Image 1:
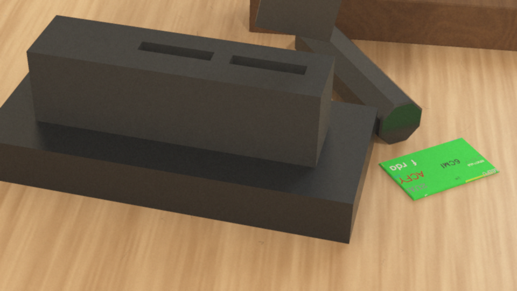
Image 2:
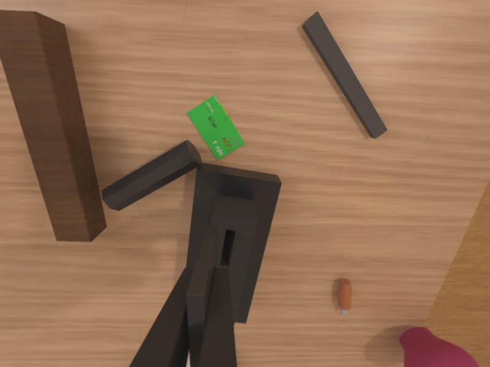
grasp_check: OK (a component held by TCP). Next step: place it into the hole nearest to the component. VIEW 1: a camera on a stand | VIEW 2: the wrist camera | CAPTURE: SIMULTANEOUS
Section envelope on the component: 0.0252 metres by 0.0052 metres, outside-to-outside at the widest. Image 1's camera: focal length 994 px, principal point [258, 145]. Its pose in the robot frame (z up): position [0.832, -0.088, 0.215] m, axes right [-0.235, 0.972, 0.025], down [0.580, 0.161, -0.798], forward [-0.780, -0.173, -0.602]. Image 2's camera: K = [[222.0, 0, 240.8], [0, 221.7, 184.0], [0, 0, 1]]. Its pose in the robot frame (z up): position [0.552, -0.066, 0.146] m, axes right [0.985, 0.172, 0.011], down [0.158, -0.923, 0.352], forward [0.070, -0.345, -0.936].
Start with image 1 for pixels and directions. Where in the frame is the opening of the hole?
[268, 64]
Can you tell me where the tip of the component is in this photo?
[292, 30]
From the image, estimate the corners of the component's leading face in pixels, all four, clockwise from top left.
[255, 18], [329, 34], [329, 42], [254, 26]
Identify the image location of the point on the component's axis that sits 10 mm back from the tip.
[299, 5]
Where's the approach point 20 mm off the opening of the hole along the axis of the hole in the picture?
[270, 11]
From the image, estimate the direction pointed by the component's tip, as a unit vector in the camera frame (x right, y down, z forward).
[-0.20, 0.76, 0.62]
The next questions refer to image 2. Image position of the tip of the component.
[212, 248]
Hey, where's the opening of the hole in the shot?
[227, 248]
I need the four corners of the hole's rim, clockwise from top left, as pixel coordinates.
[226, 229], [235, 230], [228, 266], [219, 265]
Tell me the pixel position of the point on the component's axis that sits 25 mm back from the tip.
[207, 275]
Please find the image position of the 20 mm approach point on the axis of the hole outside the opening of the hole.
[225, 273]
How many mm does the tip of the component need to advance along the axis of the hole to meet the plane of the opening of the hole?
9.4 mm
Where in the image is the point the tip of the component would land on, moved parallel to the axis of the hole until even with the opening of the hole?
[214, 238]
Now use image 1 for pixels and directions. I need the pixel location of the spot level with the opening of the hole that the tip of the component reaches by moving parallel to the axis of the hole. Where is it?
[291, 54]
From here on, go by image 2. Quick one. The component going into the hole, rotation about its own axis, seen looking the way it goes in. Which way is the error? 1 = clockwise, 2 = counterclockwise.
2
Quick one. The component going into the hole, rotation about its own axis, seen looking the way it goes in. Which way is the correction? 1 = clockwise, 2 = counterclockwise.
1
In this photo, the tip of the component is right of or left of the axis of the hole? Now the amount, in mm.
8.1 mm left
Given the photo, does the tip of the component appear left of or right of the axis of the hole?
Left
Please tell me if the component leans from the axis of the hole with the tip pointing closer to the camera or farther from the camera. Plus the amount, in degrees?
10 degrees farther
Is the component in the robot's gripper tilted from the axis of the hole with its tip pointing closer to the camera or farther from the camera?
Farther
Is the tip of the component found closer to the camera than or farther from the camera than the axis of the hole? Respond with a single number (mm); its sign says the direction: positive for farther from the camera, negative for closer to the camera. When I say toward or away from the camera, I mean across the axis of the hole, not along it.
-6.3
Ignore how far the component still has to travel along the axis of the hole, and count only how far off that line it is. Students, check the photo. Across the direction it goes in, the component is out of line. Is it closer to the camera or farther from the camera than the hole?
Closer
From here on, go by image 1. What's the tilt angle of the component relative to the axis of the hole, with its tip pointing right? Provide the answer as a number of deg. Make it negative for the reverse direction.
-10
